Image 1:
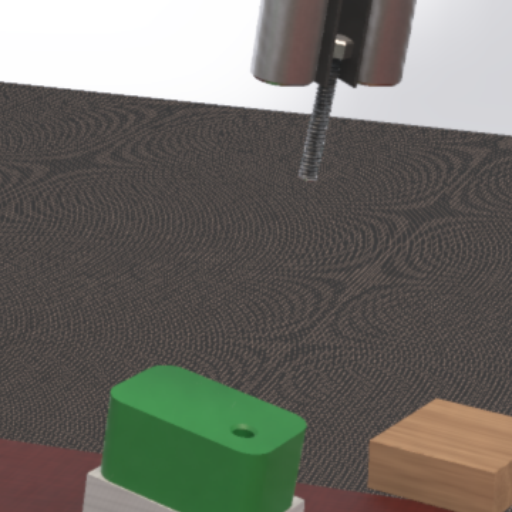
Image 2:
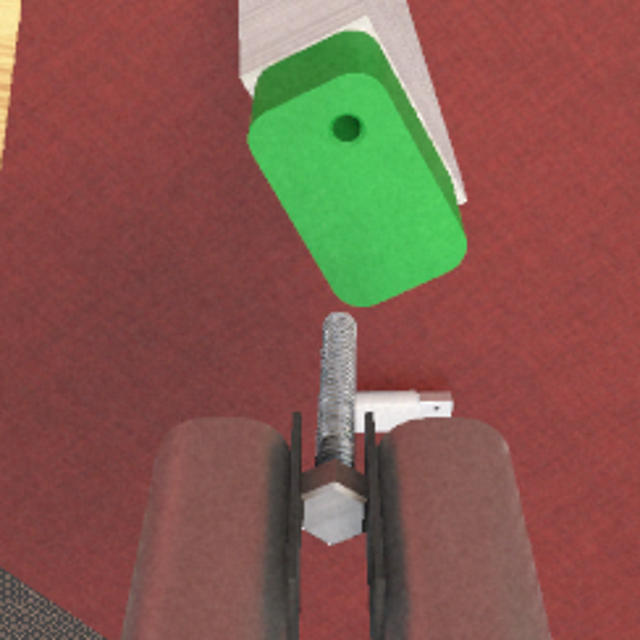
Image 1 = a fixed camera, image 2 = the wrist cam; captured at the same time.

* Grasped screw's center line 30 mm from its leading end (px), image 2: (333,514)
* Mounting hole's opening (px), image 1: (243,430)
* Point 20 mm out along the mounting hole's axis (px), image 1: (257,351)
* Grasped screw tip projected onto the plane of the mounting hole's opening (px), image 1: (262,438)

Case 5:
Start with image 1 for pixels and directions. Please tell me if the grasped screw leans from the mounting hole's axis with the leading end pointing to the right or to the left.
Left
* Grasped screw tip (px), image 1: (307,178)
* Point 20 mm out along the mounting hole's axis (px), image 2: (349,187)

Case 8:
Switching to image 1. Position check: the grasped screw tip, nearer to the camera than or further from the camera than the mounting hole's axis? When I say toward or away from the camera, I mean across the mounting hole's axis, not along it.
Nearer

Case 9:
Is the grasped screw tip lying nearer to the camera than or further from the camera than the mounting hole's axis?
Nearer
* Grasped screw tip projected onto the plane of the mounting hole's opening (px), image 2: (333,106)
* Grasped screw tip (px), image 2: (339,324)
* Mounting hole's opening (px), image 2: (346,130)
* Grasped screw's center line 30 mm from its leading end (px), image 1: (336,38)
